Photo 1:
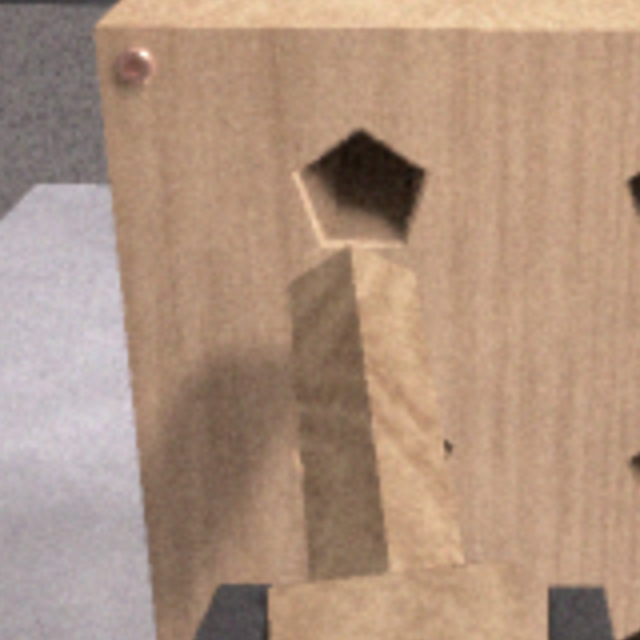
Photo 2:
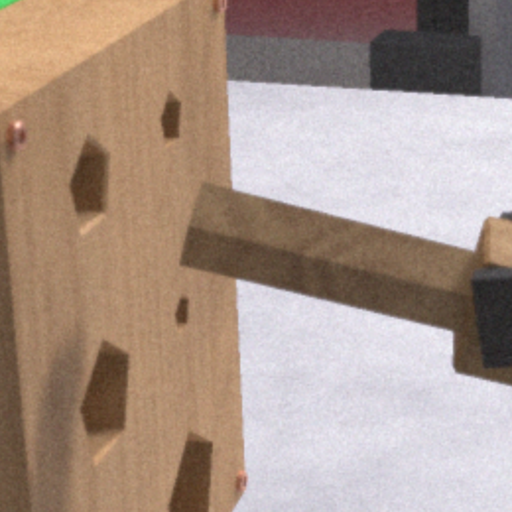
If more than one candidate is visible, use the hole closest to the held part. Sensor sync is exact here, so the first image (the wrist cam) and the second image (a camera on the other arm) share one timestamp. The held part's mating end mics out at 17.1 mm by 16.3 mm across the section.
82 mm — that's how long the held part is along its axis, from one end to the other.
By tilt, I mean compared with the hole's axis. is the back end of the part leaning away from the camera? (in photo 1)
yes

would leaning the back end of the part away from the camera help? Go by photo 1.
no

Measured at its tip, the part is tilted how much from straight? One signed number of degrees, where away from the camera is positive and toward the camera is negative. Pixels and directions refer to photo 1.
-13.2°

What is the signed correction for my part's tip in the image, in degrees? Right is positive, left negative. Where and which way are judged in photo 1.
13.4°

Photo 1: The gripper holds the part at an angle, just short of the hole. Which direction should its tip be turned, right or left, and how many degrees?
Right, 13.4 degrees

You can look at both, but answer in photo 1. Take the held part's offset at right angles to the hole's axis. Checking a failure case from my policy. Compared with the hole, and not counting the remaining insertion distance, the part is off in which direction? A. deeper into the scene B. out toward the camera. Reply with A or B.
A

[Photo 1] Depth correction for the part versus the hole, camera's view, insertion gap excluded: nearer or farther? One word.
nearer

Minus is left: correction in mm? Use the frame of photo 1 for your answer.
-2.2 mm
